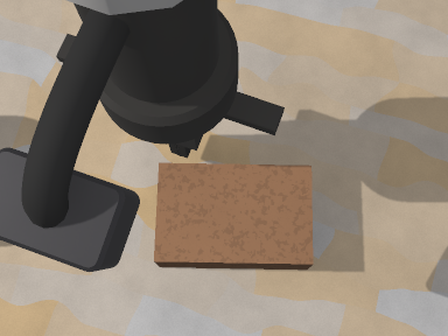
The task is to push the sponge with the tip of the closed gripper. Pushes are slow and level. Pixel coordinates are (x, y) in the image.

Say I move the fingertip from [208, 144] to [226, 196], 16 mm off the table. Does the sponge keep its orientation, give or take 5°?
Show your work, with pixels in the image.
In the image, it goes mostly down.
The center of mass is at [234, 217].
The push's line passes through the center of mass.
Pushing down, through the center of mass, slides it with almost no turn.
Answer: Yes
